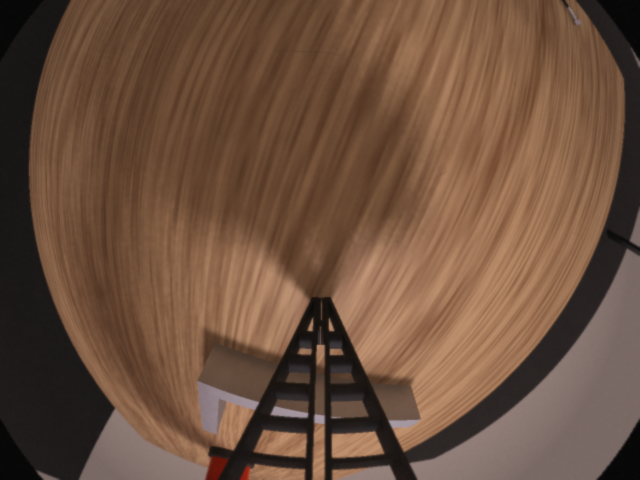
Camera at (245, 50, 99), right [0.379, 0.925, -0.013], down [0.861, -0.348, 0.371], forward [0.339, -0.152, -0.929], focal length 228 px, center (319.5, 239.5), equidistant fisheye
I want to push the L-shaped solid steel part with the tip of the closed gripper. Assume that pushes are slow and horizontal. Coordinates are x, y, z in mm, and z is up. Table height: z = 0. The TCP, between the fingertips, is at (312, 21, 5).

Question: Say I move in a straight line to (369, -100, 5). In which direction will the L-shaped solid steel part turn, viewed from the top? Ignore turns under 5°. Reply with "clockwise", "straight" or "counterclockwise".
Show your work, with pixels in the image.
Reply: The push goes from (321, 304) to (213, 385).
In the image, it goes mostly left.
The center of mass is at (274, 402). Projected to the push's height, it's at (276, 389).
The push's line passes above the center of mass.
Pushing left, above the center of mass, turns it counterclockwise.
Answer: counterclockwise
